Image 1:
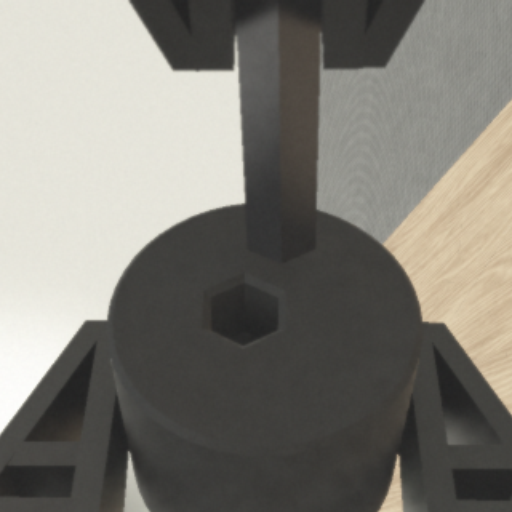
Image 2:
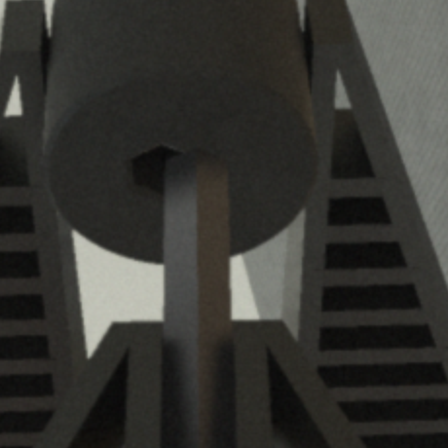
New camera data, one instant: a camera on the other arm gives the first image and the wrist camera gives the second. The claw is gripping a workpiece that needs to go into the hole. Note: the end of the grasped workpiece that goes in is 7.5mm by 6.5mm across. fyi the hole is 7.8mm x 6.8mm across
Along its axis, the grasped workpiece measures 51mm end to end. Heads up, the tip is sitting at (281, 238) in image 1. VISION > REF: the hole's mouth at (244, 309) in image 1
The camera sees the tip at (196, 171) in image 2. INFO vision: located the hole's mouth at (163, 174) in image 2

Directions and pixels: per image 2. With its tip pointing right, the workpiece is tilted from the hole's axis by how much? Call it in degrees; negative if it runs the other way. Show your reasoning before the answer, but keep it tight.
Tip at (196, 171)
30 mm back along its center line: (198, 392)
If it were straight, that would be at (206, 401)
The difference has a component of 8.5 px left
At about 10.94 px/mm, that's 8.5 / 10.94 = 0.8 mm
Its back end leans asin(0.8 / 30) = 2° that way, so its tip points right
Answer: +2
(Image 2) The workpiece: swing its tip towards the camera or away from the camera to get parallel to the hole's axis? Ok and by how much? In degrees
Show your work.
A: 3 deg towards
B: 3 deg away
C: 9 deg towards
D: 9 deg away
If it were straight, the workpiece would be seen about 44° from end-on
It's seen about 41° from end-on
Its back end leans 44 - 41 = 3° towards the camera, so its tip points away from the camera
Answer: A
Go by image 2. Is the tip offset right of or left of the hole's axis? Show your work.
Tip at (196, 171), hole at (163, 174)
Gap along the axis ≈ 4.8 mm
Pushed straight in, it lands at (194, 140)
Its miss has a component of 33.0 px right
Scale that way ≈ 9.12 px/mm
Offset = 33.0 / 9.12 = 3.6 mm
Answer: Right
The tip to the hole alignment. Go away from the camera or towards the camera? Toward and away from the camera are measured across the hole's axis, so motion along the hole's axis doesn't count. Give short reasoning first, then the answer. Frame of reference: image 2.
Image 2: tip at (196, 171), hole at (163, 174)
Image 1: tip at (281, 238), hole at (244, 309)
Let g be the gap along the axis, d the offset away from image 2's camera, and s the offset to the right in image 2
s ≈ 3.6 mm
In image 2 it looks -0.2 mm out along the axis: 0.7 g + 0.72 d - 0.01 s = -0.2
In image 1 it looks 6.8 mm out along the axis: 0.61 g - 0.79 d - 0.02 s = 6.8
Solving: g = 4.9 mm, d = -4.9 mm
Answer: Away
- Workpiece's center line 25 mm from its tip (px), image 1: (278, 10)
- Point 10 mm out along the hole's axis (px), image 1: (242, 241)
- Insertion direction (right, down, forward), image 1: [0.00, 0.55, 0.83]
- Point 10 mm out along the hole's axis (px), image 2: (164, 240)
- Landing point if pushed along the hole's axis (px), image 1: (280, 270)
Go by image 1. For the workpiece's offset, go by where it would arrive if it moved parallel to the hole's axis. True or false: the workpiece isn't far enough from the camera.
False
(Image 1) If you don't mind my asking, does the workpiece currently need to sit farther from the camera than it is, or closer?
closer
